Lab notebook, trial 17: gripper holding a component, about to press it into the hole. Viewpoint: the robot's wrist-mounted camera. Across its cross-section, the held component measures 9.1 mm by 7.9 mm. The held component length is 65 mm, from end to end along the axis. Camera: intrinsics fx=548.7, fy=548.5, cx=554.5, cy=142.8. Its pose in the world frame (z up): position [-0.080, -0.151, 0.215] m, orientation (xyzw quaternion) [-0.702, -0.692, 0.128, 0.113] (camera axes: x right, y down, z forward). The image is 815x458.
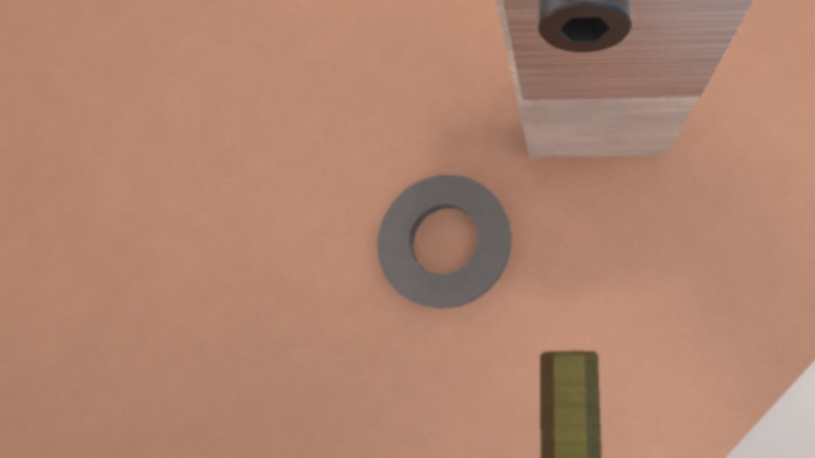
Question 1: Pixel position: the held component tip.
(569, 351)

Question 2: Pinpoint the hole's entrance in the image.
(585, 30)

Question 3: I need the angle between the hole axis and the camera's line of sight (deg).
58.8

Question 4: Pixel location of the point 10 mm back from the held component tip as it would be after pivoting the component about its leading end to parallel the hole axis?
(570, 422)

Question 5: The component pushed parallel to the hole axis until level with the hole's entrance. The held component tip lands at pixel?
(563, 31)

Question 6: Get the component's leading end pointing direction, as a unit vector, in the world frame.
[-1.00, 0.00, 0.01]

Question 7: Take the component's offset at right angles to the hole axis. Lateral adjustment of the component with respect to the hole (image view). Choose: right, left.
Right

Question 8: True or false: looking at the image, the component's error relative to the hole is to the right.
False

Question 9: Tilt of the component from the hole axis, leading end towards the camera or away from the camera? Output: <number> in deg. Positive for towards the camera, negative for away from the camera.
+0.3

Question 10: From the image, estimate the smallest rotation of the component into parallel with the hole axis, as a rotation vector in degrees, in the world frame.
[0, 0, 0]

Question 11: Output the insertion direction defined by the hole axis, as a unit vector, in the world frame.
[-1.00, 0.00, 0.00]

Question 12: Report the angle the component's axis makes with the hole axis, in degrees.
0.3

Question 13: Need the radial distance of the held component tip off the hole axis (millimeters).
4.2
